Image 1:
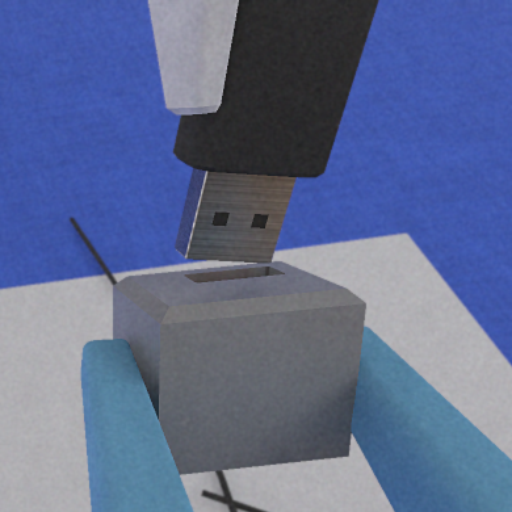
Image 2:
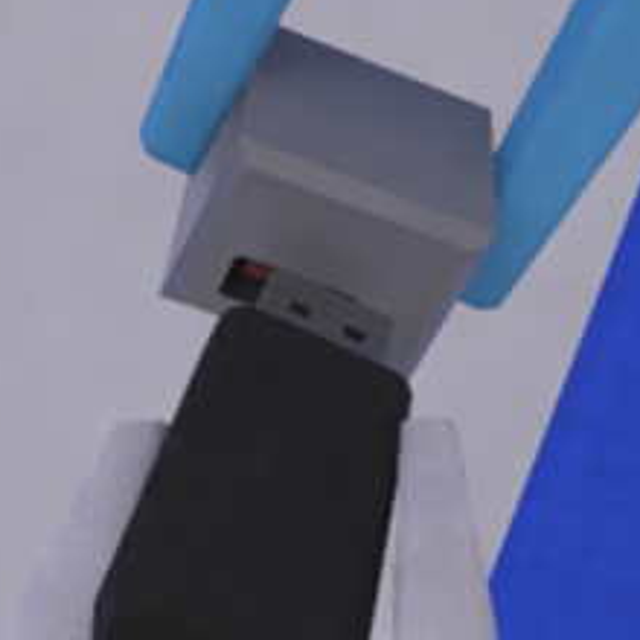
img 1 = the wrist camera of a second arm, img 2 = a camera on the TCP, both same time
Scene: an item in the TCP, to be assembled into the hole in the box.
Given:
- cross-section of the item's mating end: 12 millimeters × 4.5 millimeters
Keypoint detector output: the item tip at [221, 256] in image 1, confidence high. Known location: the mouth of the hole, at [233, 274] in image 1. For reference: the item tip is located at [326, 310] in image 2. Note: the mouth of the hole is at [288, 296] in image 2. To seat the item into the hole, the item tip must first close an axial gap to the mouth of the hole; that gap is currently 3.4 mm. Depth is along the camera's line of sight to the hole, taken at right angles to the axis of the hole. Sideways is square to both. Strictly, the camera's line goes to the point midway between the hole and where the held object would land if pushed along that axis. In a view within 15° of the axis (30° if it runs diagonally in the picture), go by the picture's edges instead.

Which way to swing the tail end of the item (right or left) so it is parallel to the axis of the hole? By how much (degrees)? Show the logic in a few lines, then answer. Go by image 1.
Tip at [221, 256]
30 mm back along its center line: [287, 11]
If it were straight, that would be at [233, 11]
The difference has a component of 54.4 px right
At about 9.19 px/mm, that's 54.4 / 9.19 = 5.9 mm
Its tail end leans asin(5.9 / 30) = 11° that way, so its tip points left
=> 11° left

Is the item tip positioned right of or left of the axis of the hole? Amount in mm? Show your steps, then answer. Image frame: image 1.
Tip at [221, 256], hole at [233, 274]
Gap along the axis ≈ 3.4 mm
Pushed straight in, it lands at [220, 280]
Its miss has a component of 12.5 px left
Scale that way ≈ 7.76 px/mm
Offset = 12.5 / 7.76 = 1.6 mm
=> 1.6 mm left

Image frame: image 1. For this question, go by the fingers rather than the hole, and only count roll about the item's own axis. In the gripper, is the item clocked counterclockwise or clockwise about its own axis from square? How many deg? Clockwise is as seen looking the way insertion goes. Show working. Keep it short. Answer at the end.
Across its tip, its midline runs from [179, 254] to [264, 258]
Square in the fingers, that would run from [190, 260] to [251, 251]
So it's rolled about 26° clockwise
=> 26° clockwise

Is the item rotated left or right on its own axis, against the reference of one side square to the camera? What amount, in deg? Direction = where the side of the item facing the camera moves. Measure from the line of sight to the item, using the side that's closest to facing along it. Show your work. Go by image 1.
Across its tip, its midline runs from [179, 254] to [264, 258]
Square to the camera, that would run from [176, 247] to [268, 265]
So it's rolled about 27° right
=> 27° right

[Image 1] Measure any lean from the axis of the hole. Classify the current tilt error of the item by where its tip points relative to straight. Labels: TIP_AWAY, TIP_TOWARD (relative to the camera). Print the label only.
TIP_AWAY

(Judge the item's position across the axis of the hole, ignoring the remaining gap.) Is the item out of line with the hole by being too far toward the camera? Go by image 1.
Yes

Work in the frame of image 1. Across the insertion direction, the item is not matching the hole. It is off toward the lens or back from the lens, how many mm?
Toward the lens, 3.6 mm.

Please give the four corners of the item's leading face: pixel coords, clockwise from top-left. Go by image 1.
[173, 248], [256, 252], [271, 264], [185, 259]

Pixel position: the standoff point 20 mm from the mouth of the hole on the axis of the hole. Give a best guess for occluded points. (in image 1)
[241, 124]

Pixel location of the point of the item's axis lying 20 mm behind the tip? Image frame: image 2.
[288, 434]

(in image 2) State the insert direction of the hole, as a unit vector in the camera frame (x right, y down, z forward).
[-0.01, -0.45, 0.89]

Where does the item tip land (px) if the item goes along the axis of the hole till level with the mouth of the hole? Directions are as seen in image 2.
[328, 287]

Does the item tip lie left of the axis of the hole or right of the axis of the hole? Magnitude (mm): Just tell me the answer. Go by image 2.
3.6 mm right

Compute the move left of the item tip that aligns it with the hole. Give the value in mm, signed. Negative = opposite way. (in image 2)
3.6
